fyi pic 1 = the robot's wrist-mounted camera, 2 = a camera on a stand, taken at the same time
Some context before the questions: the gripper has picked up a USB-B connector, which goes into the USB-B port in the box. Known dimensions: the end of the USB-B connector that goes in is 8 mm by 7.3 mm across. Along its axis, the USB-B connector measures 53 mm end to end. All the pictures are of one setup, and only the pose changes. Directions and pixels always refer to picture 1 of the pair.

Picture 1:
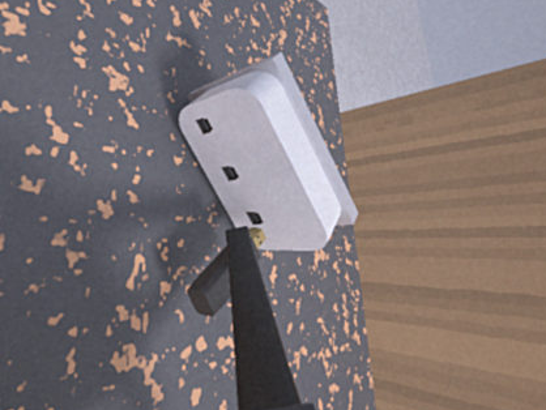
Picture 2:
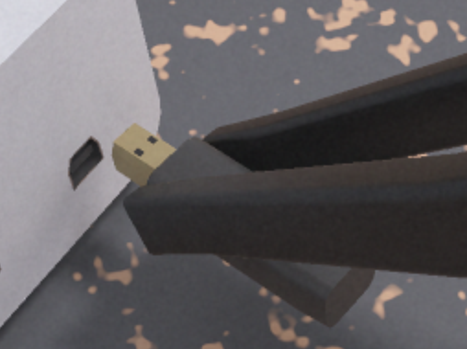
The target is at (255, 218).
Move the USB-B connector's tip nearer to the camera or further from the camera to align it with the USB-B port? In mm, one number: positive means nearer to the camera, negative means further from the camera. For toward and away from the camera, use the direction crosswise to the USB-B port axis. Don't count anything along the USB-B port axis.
1.6

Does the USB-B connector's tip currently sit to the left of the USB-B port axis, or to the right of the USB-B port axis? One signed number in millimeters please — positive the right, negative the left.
6.1

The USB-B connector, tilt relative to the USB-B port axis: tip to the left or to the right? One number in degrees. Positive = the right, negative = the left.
5

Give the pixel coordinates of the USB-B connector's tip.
(258, 233)

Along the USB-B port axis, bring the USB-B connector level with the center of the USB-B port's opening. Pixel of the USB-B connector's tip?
(263, 226)

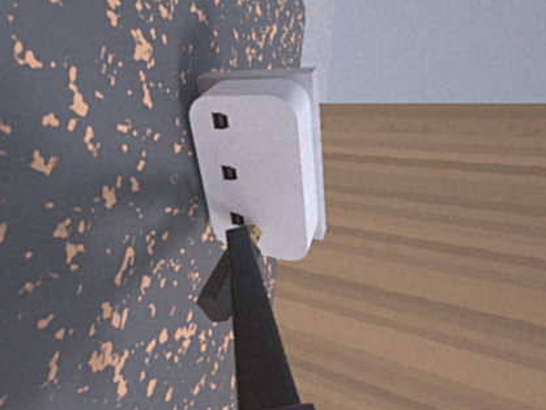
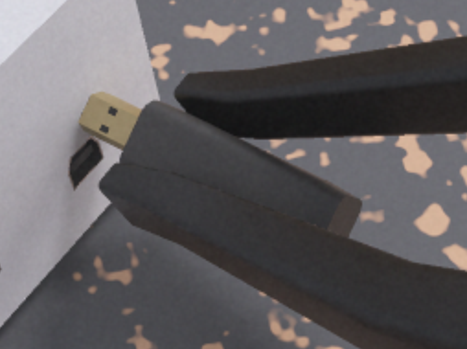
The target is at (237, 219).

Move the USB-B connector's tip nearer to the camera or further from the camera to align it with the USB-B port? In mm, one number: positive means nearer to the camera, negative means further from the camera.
0.2

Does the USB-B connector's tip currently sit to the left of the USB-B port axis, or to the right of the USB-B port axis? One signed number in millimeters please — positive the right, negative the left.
10.5

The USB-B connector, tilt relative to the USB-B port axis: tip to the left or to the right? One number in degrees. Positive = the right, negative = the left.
0

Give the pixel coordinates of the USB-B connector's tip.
(254, 230)

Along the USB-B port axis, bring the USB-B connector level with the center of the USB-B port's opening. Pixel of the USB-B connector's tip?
(254, 230)

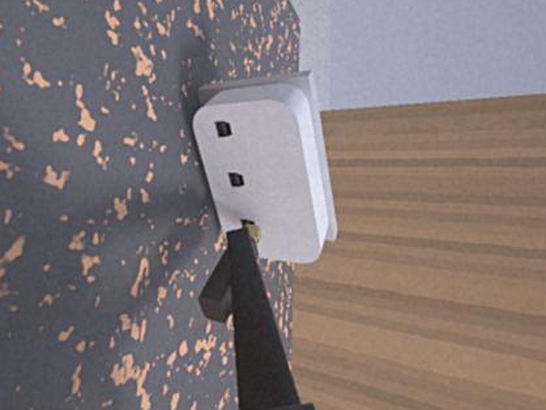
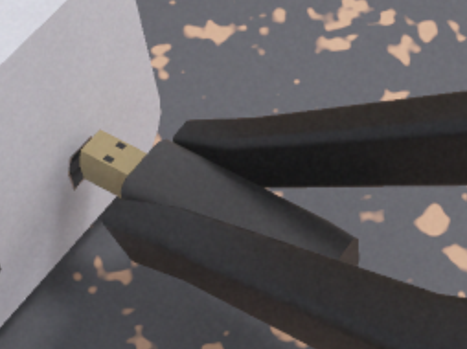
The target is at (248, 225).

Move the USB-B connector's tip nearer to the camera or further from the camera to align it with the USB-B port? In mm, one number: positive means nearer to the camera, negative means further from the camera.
-2.0

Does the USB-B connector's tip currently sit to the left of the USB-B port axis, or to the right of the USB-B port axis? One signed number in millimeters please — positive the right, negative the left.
3.9

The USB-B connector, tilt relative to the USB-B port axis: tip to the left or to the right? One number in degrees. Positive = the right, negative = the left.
1

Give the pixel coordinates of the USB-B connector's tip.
(254, 230)

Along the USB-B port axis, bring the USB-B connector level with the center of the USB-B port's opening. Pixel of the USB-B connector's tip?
(256, 227)
